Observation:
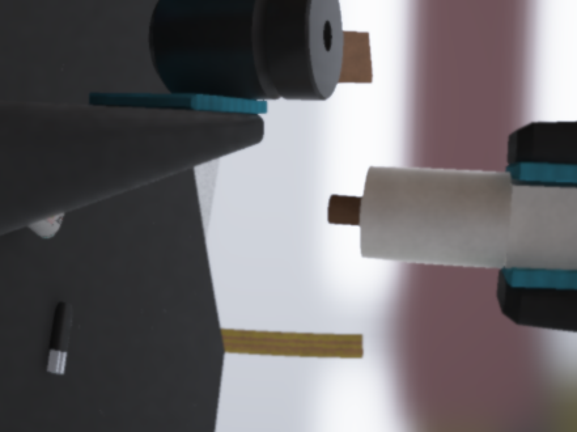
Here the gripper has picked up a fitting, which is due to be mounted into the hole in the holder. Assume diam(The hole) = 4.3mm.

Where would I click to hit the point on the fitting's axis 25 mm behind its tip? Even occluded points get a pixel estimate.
(534, 221)
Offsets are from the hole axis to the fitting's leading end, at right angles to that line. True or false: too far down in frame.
True
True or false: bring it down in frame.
False
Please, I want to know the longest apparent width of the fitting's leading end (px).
31 px
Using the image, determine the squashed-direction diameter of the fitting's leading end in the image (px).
6 px
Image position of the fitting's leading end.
(330, 208)
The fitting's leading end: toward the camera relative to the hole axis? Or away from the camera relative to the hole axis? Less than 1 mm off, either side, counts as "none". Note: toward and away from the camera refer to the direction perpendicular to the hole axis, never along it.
Toward
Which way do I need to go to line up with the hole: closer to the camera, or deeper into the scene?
Deeper into the scene.
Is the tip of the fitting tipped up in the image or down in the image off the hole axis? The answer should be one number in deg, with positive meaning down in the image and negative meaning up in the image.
-1
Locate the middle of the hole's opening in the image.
(327, 35)
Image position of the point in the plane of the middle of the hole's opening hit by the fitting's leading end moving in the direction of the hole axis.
(306, 207)
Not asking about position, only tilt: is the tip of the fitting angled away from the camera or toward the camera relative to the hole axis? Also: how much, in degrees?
Toward, 4 degrees
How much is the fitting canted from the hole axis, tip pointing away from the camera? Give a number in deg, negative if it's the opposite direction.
-4
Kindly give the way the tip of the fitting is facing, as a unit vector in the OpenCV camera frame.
[-0.95, -0.04, 0.30]
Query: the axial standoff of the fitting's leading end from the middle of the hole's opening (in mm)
3 mm
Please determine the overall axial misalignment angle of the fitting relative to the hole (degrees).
4 degrees
